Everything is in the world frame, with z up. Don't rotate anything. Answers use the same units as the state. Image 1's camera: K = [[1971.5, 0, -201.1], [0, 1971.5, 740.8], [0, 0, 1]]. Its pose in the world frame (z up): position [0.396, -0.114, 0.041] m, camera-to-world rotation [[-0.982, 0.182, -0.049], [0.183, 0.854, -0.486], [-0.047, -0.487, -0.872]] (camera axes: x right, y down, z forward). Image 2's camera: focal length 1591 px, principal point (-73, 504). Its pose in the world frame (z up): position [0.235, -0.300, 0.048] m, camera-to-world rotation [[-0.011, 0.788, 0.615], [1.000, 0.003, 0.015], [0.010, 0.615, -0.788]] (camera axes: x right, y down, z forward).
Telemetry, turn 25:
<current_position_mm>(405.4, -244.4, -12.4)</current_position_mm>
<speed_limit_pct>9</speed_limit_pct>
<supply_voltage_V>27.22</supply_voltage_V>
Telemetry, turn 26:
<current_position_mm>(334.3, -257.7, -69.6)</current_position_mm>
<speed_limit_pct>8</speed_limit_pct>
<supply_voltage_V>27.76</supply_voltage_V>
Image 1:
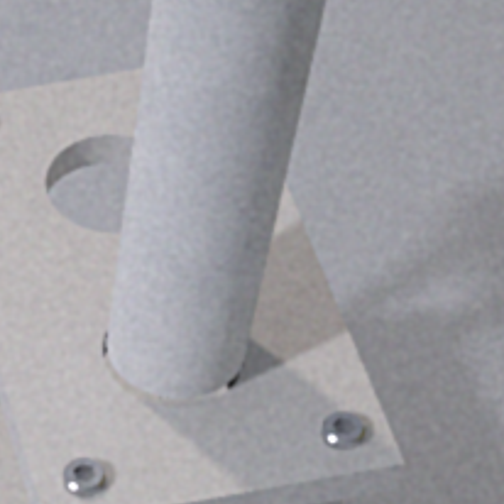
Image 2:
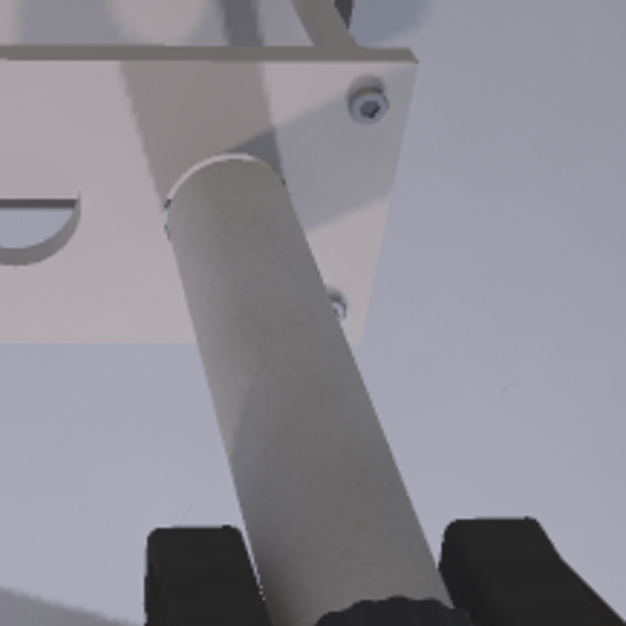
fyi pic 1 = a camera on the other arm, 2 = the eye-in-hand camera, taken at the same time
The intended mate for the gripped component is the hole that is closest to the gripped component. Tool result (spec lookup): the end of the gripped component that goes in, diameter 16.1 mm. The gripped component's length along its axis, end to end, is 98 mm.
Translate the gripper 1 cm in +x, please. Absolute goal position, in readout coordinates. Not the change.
(344.3, -257.7, -69.6)
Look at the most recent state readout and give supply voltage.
27.76 V
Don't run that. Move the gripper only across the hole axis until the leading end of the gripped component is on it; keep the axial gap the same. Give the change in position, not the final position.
(0.1, 0.0, 0.0)
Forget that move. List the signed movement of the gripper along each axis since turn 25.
(-71.1, -13.3, -57.2)
